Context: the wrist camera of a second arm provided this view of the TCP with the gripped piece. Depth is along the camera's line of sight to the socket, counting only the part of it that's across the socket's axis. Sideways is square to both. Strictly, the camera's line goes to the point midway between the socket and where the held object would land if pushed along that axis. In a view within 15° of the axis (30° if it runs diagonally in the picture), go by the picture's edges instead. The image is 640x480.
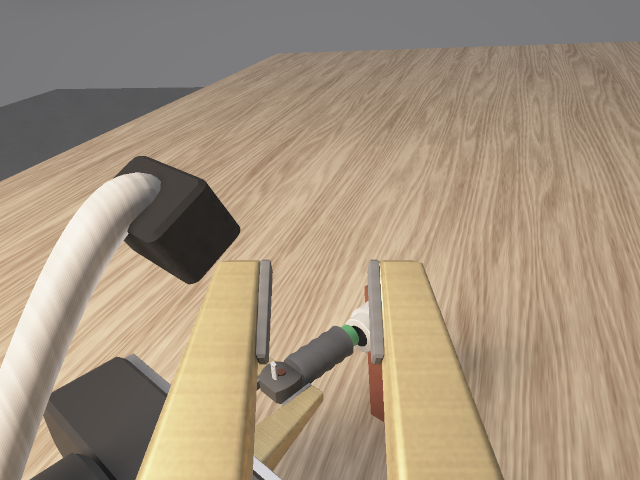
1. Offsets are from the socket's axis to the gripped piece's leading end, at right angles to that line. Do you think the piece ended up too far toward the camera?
Yes
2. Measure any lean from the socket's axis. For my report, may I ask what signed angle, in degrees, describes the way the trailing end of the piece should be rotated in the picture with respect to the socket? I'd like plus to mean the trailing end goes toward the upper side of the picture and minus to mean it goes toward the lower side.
-2°
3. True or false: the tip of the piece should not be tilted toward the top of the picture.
False
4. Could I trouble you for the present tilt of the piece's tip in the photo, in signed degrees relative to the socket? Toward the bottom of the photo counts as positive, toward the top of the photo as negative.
+2°
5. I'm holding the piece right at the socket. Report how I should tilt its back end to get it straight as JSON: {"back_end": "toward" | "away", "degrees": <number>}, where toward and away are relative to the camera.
{"back_end": "toward", "degrees": 2}
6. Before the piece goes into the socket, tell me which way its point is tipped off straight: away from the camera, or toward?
Toward
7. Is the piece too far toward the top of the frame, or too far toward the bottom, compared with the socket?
Too far toward the top
